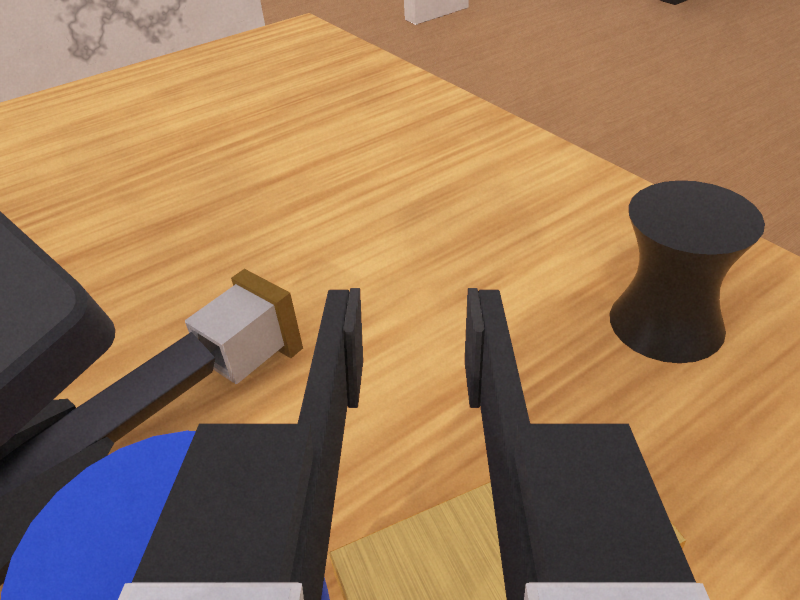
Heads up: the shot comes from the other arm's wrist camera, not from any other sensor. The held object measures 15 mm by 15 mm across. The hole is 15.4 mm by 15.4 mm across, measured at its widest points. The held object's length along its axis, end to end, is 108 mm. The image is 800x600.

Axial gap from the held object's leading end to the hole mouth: 2 mm
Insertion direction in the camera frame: [0.61, -0.55, 0.57]
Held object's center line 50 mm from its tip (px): (88, 430)
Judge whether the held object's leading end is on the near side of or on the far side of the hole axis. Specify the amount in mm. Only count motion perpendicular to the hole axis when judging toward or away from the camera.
0 mm
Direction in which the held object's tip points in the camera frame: [0.64, -0.52, 0.57]
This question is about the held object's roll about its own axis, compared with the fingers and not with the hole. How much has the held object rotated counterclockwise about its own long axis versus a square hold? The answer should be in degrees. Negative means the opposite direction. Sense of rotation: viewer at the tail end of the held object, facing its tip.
0
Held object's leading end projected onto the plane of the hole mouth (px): (206, 349)
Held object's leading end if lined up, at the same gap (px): (205, 356)
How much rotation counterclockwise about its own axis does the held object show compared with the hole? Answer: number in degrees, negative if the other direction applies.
-28
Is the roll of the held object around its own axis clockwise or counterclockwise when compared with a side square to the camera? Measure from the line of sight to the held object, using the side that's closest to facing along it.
Counterclockwise
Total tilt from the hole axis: 3°
